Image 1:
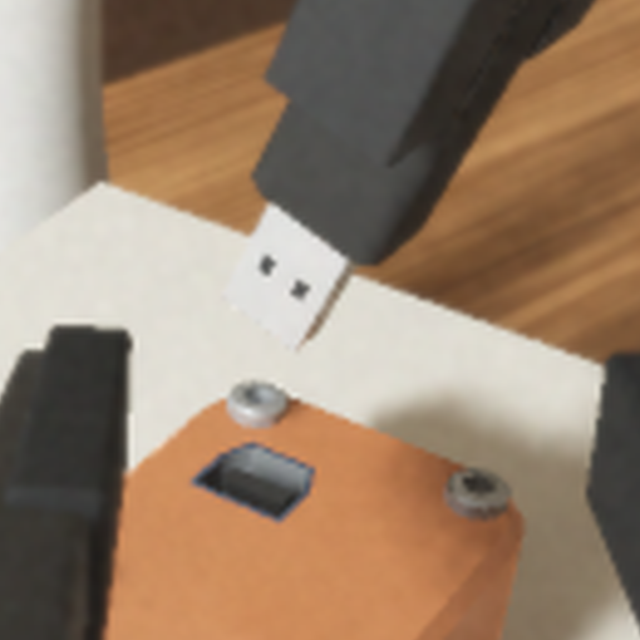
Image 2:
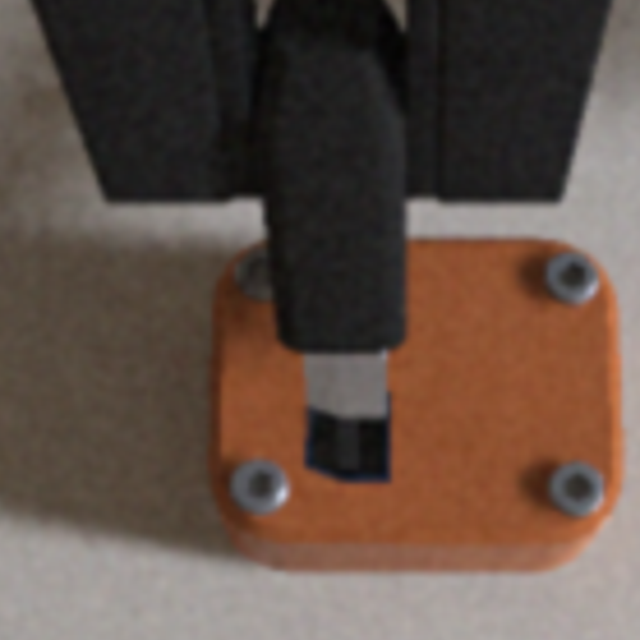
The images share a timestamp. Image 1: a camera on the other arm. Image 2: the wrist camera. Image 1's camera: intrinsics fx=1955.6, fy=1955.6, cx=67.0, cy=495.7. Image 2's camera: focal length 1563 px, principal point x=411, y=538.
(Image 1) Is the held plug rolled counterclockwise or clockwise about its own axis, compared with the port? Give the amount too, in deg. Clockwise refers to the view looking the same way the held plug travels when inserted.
0°
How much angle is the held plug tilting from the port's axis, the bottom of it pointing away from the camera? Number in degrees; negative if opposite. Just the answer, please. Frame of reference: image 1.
7
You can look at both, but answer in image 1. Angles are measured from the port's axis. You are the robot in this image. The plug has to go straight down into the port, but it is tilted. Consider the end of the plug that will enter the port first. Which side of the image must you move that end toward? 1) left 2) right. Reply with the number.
2
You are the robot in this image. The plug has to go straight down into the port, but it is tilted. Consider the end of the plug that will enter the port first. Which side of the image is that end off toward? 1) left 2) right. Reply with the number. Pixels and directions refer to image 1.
1
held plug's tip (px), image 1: x=278, y=308
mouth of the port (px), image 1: x=258, y=478
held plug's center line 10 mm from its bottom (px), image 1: x=325, y=223
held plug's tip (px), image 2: x=348, y=382
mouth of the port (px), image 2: x=348, y=436
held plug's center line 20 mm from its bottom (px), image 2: x=339, y=234
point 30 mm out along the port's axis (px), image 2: x=348, y=339
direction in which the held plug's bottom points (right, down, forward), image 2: [0.00, 0.52, 0.86]
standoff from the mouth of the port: 18.5 mm
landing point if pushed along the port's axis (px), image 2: x=348, y=437
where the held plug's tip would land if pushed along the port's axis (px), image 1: x=259, y=478
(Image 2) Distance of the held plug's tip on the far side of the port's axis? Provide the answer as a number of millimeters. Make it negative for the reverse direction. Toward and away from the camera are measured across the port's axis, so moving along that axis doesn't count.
0.0
